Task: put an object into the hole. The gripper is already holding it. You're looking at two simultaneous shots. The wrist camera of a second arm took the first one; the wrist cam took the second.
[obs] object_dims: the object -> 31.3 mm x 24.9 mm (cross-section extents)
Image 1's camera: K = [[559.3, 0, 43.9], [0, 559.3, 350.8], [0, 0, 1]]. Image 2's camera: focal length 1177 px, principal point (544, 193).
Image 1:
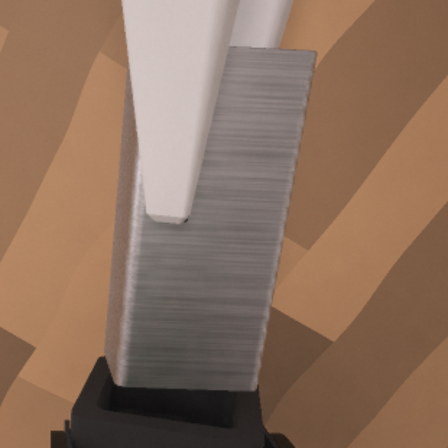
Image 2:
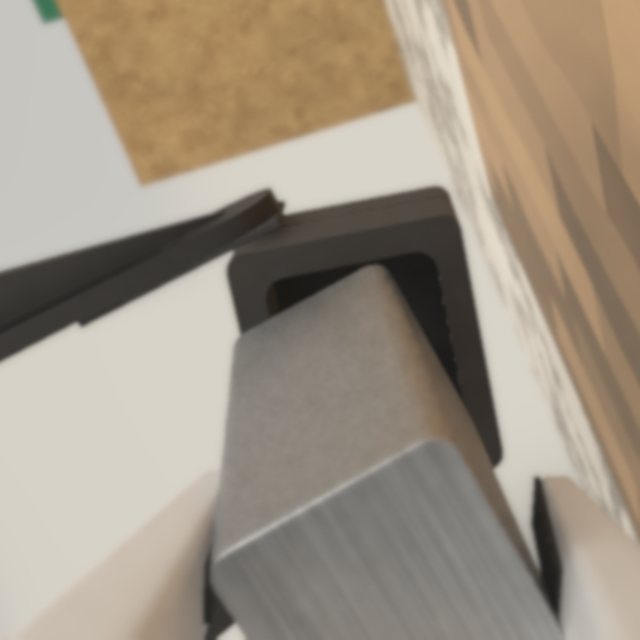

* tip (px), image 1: (174, 368)
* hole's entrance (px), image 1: (169, 393)
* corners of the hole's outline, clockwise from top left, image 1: (113, 363), (238, 379), (240, 430), (93, 408)
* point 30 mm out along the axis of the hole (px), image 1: (183, 273)
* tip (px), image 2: (356, 389)
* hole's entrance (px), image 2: (369, 366)
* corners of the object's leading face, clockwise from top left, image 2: (225, 342), (381, 258), (479, 433), (332, 517)
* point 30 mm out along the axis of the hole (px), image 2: (369, 443)
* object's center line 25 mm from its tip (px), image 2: (370, 457)
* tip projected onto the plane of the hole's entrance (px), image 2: (357, 372)
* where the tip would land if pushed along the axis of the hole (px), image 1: (171, 397)

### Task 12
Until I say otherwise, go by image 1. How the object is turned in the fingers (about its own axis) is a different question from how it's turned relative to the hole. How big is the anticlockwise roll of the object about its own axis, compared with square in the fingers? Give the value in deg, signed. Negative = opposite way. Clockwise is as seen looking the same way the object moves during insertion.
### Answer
+30

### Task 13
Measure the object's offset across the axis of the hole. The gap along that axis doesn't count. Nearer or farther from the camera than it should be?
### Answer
nearer

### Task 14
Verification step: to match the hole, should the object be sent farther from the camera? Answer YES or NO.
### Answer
YES

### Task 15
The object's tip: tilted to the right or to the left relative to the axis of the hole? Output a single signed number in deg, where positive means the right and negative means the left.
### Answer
-1

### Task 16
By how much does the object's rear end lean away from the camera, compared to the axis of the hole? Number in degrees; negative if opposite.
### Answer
+5

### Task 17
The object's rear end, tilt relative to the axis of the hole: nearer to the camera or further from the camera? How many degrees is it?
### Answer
5° further

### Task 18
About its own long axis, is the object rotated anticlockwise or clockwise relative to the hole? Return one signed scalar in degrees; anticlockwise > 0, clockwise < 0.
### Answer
+17

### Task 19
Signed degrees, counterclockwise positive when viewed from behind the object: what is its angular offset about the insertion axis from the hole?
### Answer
+17

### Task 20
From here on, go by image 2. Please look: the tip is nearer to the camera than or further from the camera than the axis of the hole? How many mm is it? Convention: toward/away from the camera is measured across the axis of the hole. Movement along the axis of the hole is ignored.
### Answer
1.0 mm further
